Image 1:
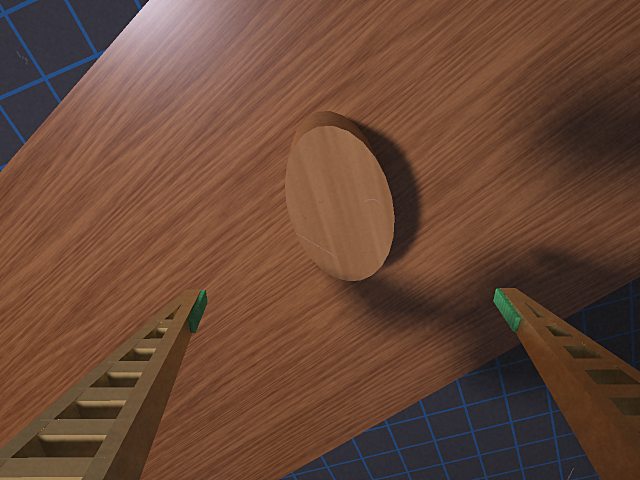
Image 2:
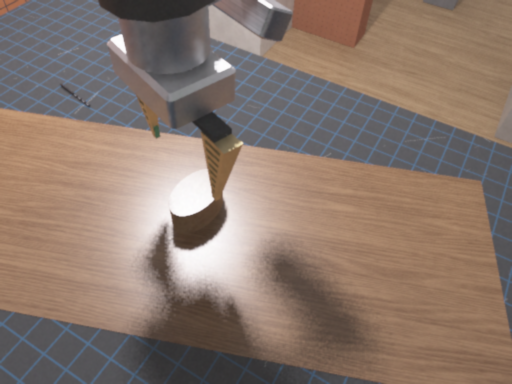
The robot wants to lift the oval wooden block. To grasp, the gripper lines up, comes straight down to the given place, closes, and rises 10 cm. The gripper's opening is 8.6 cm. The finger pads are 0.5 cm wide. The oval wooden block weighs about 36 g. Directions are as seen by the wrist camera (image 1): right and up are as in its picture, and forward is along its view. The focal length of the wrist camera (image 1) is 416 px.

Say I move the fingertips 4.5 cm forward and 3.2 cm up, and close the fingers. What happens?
It's held firmly, and lifts cleanly.

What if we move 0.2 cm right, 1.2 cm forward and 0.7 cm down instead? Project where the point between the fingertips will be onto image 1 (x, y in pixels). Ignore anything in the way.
(355, 311)

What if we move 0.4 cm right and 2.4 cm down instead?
(362, 375)

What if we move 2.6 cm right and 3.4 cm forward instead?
(412, 283)

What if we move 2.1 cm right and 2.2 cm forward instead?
(405, 287)
